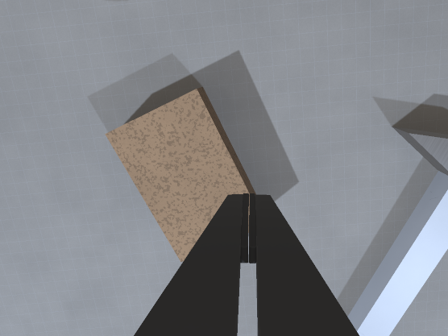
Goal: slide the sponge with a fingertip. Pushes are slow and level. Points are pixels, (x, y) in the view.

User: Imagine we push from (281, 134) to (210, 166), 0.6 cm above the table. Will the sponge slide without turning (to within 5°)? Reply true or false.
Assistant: true
